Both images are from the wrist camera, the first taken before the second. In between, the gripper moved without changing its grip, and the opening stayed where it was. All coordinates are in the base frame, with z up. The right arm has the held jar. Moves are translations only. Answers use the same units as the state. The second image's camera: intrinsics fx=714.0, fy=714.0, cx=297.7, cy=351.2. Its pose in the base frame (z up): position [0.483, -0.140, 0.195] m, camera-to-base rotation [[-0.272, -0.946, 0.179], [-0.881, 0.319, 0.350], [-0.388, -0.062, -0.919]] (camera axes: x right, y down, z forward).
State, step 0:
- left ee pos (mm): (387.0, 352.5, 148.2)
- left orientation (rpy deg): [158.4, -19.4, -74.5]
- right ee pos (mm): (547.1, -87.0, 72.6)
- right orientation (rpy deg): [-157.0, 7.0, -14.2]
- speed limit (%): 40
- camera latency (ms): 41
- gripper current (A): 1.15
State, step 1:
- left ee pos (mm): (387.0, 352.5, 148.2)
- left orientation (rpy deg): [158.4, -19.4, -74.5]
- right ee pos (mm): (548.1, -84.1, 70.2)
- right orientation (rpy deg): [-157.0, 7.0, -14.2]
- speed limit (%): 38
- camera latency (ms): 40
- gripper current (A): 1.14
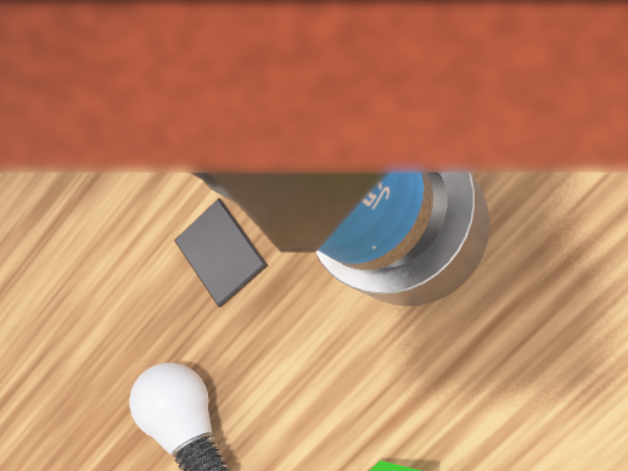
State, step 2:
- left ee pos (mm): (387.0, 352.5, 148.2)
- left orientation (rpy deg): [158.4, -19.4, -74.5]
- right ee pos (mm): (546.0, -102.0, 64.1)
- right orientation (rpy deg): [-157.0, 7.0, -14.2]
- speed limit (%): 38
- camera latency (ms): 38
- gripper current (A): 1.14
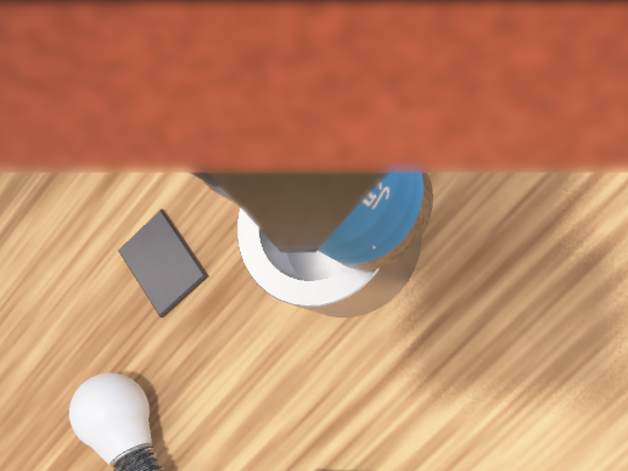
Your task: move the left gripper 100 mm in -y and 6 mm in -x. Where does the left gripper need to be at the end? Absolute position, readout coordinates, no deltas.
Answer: (381.0, 252.5, 148.2)

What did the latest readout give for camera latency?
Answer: 38 ms
